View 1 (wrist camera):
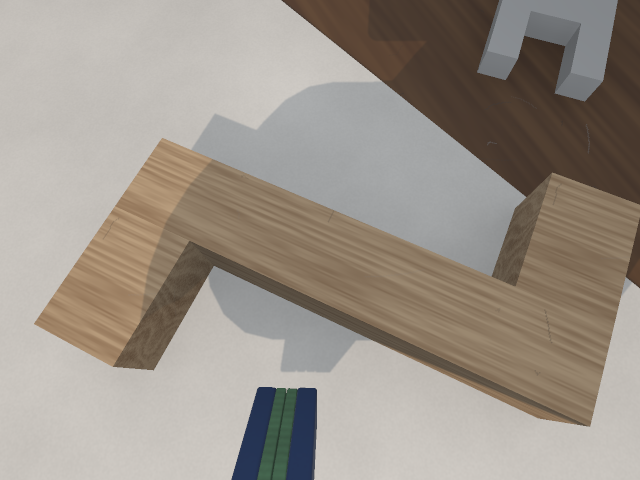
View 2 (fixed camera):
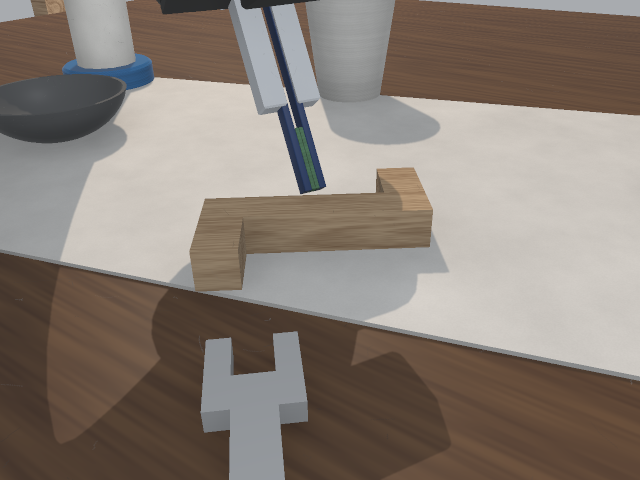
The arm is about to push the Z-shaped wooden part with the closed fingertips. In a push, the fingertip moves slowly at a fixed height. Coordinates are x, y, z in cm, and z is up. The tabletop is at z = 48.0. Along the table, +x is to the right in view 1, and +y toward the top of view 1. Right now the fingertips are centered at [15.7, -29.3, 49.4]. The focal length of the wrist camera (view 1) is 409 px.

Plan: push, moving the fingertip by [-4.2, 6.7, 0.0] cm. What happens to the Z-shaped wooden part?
It slides, and turns clockwise by about 25° (seen from above).
